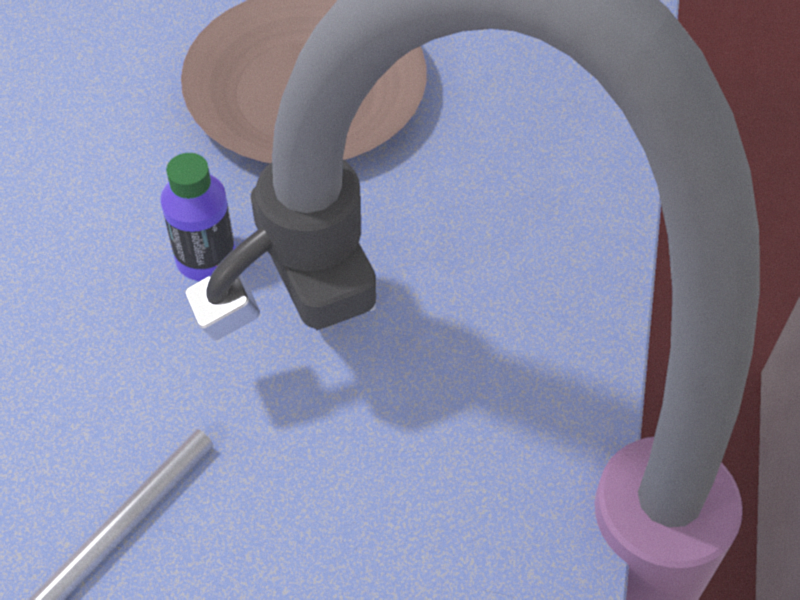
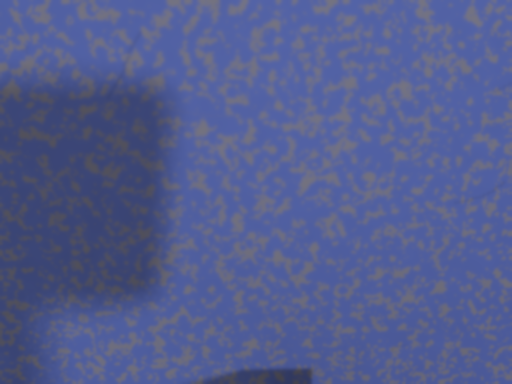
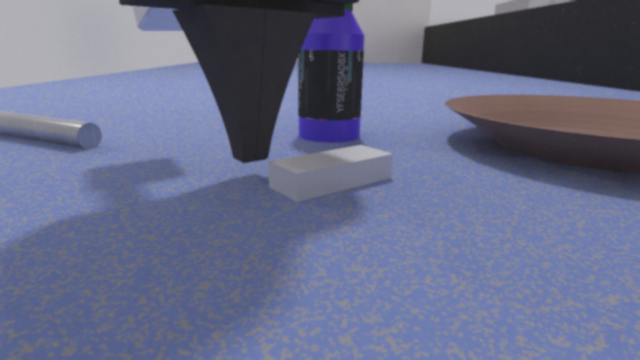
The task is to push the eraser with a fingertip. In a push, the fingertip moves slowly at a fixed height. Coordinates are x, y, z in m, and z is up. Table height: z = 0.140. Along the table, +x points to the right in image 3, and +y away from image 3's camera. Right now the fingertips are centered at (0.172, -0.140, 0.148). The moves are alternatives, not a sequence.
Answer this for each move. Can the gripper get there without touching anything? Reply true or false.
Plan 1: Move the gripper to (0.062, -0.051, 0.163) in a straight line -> true
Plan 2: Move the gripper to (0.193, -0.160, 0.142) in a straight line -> false
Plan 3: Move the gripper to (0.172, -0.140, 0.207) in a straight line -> true
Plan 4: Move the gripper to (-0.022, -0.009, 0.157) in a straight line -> true
